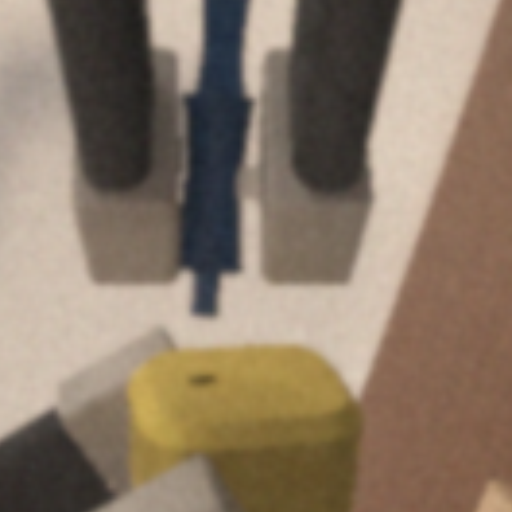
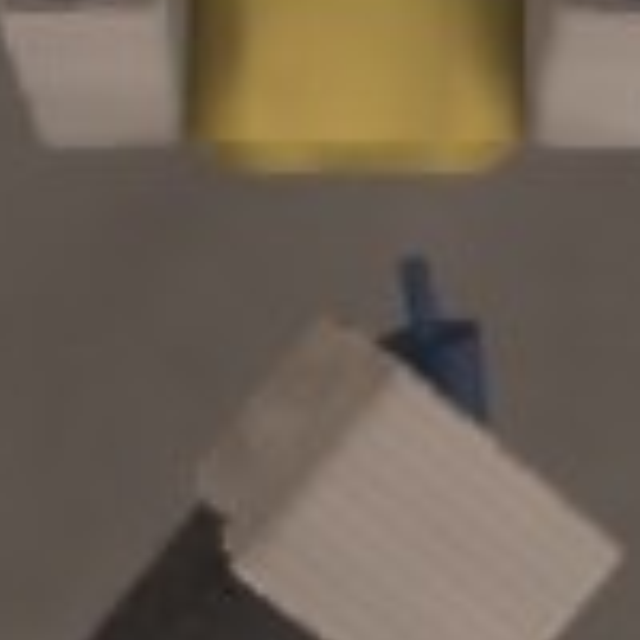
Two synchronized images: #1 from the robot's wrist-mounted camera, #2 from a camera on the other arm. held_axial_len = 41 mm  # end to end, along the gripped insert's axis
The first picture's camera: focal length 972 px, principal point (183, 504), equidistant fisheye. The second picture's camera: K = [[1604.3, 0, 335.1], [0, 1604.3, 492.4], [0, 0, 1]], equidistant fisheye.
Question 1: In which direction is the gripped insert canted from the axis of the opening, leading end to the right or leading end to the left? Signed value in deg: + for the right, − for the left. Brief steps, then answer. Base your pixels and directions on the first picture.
Leading end at (204, 316)
30 mm back along its center line: (220, 79)
If it were straight, that would be at (208, 82)
The difference has a component of 13.0 px to the right
At about 8.42 px/mm, that's 13.0 / 8.42 = 1.5 mm
Its back end leans asin(1.5 / 30) = 3° that way, so its leading end points to the left
Answer: -3
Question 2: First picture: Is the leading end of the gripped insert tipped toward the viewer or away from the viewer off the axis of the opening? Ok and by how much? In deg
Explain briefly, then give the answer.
If it were straight, the gripped insert would be seen about 66° from end-on
It's seen about 79° from end-on
Its back end leans 79 - 66 = 13° away from the viewer, so its leading end points toward the viewer
Answer: 13° toward
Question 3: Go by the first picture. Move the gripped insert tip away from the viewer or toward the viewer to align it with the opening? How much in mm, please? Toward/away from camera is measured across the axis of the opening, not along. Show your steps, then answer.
The first picture: leading end at (204, 316), opening at (202, 380)
The second picture: leading end at (412, 260), opening at (364, 167)
Let g be the gap along the axis, d the offset away from the first picture's camera, and s the offset to the right in the first picture
s ≈ 0.0 mm
In the first picture it looks 8.1 mm out along the axis: 0.89 g + 0.47 d = 8.1
In the second picture it looks 3.7 mm across the axis (right is positive): 0.98 d - 0.2 s = 3.7
Solving: g = 7.1 mm, d = 3.8 mm
Answer: 3.8 mm toward
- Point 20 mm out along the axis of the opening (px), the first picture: (205, 230)
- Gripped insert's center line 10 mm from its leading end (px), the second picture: (436, 383)
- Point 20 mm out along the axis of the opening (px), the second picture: (363, 426)
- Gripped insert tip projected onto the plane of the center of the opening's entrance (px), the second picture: (412, 167)
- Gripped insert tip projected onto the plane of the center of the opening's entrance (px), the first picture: (203, 366)
